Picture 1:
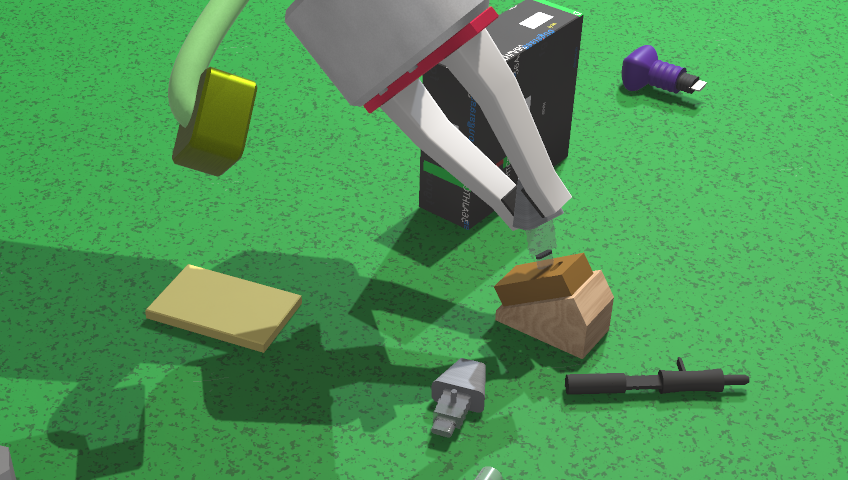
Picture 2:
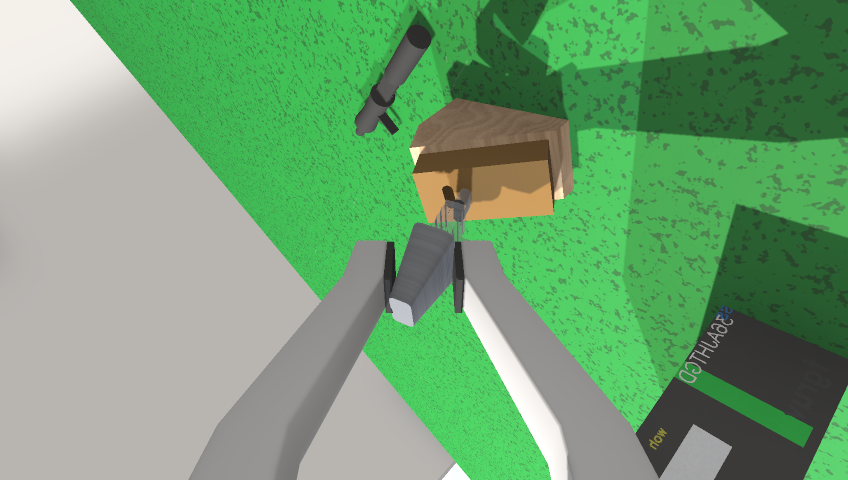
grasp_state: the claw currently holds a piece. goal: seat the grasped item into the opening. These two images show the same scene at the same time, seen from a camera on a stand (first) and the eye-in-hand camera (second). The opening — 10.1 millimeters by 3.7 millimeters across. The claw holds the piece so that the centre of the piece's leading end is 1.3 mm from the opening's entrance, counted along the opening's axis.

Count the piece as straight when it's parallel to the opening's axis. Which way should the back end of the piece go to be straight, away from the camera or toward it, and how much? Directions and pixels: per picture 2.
Toward the camera, 10.7 degrees.
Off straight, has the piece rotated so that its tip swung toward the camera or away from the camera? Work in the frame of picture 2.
Toward the camera
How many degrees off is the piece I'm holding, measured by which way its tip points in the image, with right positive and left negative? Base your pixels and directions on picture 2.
12.6°
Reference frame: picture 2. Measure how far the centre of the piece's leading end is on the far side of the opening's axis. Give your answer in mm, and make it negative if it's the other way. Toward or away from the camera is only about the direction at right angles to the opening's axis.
-2.4
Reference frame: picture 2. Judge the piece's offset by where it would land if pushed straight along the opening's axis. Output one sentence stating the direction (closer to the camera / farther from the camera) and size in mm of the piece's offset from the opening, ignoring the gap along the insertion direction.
The piece is 2.4 mm closer to the camera.
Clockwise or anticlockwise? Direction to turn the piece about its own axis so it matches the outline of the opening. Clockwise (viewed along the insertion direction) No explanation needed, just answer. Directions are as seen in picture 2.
Anticlockwise
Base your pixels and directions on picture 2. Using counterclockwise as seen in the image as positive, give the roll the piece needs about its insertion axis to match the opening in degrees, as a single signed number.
14.4
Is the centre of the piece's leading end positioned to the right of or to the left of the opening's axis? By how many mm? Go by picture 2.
Right, 5.6 mm
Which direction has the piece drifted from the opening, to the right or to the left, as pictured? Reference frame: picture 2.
It has drifted to the right.
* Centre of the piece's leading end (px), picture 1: [545, 265]
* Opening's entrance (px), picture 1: [556, 266]
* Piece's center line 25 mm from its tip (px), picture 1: [538, 219]
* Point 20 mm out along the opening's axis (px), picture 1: [539, 231]
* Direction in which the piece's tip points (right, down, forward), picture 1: [0.18, 0.91, 0.37]
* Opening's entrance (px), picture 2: [449, 197]
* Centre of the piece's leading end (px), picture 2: [466, 198]
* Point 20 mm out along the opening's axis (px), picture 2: [439, 236]
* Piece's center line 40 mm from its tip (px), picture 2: [414, 289]
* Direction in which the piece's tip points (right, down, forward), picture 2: [0.43, -0.73, 0.54]
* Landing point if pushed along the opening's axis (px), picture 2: [466, 195]
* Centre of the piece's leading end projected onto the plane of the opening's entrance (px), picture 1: [546, 268]
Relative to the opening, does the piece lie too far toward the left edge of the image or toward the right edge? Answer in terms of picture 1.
It lies too far toward the left edge.
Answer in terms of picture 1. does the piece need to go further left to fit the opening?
no
